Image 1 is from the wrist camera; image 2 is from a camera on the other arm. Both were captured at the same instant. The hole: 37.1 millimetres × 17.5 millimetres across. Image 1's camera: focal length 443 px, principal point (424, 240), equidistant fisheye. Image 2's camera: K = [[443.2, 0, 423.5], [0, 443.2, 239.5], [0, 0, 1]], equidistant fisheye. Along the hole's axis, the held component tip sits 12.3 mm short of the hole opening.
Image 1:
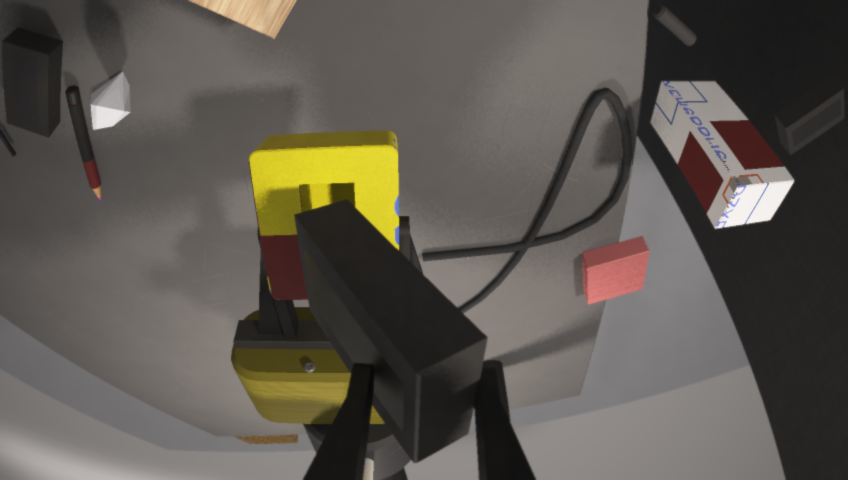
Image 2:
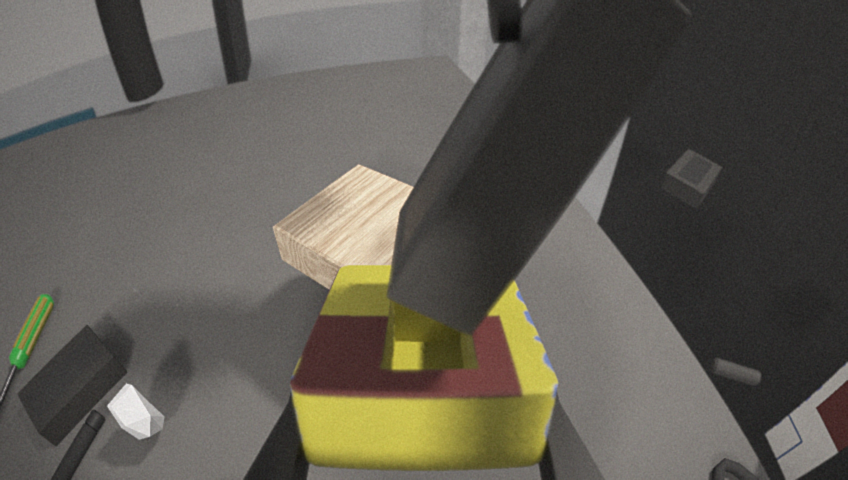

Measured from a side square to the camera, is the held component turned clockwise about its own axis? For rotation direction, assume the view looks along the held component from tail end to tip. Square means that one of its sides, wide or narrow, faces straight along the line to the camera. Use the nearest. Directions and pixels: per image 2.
No
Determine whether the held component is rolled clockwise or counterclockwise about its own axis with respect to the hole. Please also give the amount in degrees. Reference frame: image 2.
Counterclockwise, 1°
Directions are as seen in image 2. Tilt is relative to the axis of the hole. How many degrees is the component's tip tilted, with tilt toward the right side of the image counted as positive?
-29°
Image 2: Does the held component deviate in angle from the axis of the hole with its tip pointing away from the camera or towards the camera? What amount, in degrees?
Away, 7°
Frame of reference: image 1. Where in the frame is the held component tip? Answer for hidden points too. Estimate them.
(326, 256)
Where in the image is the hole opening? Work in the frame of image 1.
(330, 236)
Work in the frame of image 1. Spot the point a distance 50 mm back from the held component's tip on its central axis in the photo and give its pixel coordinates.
(414, 369)
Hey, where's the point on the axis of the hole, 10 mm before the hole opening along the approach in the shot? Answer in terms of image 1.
(327, 251)
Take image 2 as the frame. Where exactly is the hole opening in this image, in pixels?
(428, 318)
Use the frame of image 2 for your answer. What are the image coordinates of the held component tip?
(428, 266)
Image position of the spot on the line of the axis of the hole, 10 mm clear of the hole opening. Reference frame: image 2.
(429, 275)
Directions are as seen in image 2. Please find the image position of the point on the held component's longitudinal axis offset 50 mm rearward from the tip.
(569, 45)
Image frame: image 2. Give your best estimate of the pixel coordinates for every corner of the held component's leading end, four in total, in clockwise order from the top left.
(400, 215), (455, 243), (466, 334), (388, 298)
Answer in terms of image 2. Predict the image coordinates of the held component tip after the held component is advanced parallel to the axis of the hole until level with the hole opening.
(428, 319)
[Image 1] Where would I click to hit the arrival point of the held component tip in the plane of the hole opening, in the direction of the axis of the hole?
(330, 238)
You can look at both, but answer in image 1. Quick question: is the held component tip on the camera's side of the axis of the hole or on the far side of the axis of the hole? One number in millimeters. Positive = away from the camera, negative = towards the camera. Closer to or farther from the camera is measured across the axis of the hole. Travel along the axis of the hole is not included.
0.5
